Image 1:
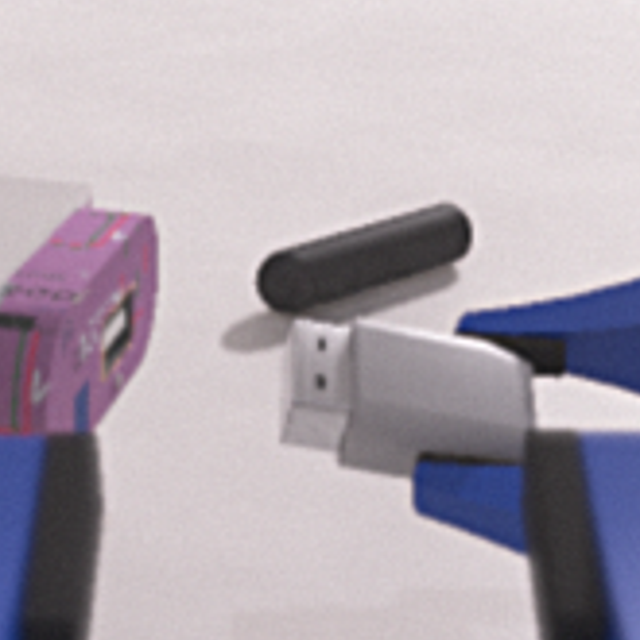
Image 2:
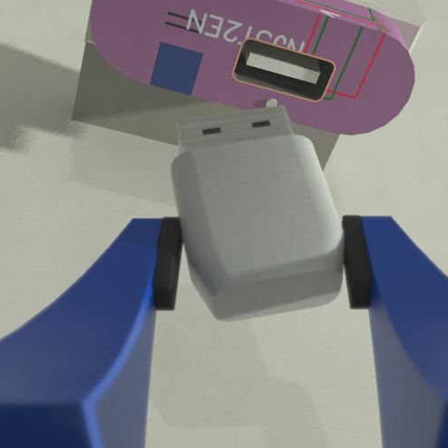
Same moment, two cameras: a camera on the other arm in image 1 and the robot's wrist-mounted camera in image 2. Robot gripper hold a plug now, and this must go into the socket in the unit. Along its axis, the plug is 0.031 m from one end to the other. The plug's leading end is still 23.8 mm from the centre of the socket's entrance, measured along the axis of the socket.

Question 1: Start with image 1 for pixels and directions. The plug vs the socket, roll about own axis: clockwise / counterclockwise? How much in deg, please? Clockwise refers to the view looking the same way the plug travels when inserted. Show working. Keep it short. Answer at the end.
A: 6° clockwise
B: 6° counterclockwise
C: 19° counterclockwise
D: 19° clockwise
Across its tip, its midline runs from [279, 403] to [293, 357]
Matched to the socket, that would run from [279, 408] to [293, 352]
So it's rolled about 19° counterclockwise
=> C
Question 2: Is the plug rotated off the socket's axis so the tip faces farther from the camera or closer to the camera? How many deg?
16° closer
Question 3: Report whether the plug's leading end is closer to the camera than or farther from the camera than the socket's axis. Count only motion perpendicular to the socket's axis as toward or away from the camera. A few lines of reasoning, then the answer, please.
Image 1: tip at [286, 380], socket at [117, 332]
Image 2: tip at [231, 129], socket at [283, 70]
Let g be the gap along the axis, d the offset away from image 1's camera, and s the offset downward in image 1
s ≈ 3.6 mm
In image 1 it looks 21.2 mm out along the axis: 0.98 g + 0.22 d = 21.2
In image 2 it looks -9.1 mm across the axis (right is positive): 0.67 d - 0.74 s = -9.1
Solving: g = 23.8 mm, d = -9.6 mm
=> closer
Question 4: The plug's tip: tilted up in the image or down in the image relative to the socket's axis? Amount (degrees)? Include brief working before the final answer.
Tip at [286, 380]
30 mm back along its center line: [520, 424]
If it were straight, that would be at [530, 408]
The difference has a component of 17.8 px down in the image
At about 8.12 px/mm, that's 17.8 / 8.12 = 2.2 mm
Its tail end leans asin(2.2 / 30) = 4° that way, so its tip points up in the image
=> 4° up
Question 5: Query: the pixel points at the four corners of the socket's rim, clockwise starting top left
[133, 284], [132, 341], [101, 383], [102, 323]
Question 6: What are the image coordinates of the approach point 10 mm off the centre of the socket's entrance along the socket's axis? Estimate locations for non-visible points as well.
[194, 341]
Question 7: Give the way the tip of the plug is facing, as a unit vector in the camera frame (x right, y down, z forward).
[-0.98, -0.17, -0.14]
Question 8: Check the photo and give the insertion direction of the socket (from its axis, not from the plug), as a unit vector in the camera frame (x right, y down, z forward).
[-0.98, -0.13, 0.13]
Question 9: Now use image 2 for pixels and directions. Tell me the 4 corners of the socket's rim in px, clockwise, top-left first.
[245, 37], [336, 63], [319, 101], [231, 77]
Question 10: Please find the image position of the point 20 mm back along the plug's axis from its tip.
[260, 232]
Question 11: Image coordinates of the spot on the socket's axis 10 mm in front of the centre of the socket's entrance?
[288, 99]
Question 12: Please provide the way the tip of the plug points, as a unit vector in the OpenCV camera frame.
[-0.21, -0.81, 0.55]
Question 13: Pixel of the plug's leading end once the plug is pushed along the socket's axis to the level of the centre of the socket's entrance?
[228, 56]
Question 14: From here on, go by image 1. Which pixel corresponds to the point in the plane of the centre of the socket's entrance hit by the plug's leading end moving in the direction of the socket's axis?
[98, 359]
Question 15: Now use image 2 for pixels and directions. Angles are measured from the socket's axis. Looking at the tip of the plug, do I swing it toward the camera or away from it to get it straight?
Away
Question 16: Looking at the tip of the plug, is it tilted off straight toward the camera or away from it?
Toward
